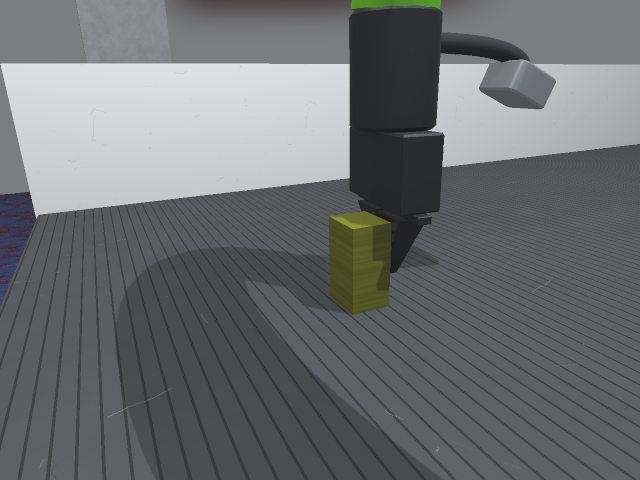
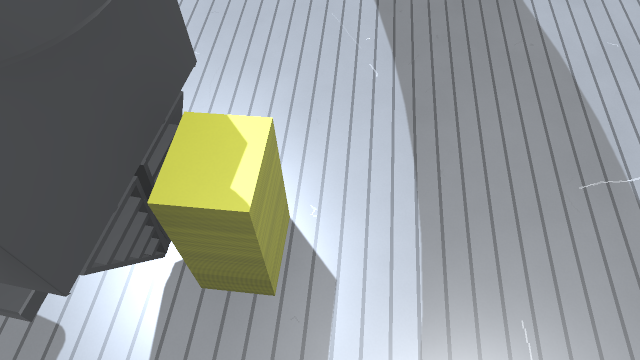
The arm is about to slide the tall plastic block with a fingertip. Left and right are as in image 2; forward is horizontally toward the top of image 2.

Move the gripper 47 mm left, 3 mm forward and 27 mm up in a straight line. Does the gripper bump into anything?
No.
